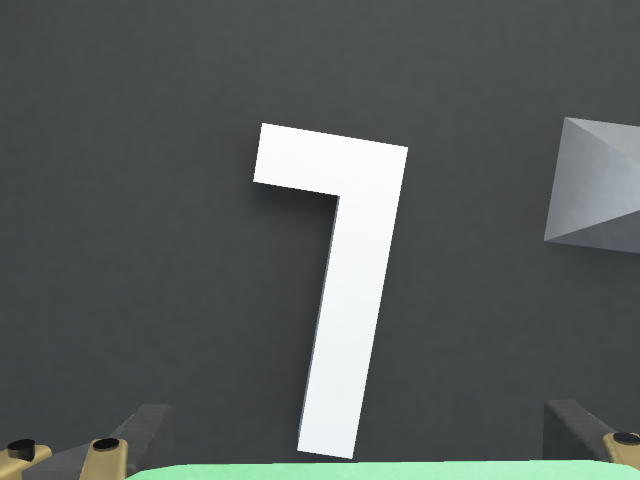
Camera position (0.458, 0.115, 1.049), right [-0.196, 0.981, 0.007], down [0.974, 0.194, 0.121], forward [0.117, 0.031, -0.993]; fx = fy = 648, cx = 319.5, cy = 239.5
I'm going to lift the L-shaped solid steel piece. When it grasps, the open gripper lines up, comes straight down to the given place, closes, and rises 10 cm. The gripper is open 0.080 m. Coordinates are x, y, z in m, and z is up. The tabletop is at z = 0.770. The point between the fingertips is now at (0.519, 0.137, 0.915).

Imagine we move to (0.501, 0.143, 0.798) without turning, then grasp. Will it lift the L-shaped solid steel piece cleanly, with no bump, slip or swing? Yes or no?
No

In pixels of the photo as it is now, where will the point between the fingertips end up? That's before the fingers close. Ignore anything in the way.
(363, 284)
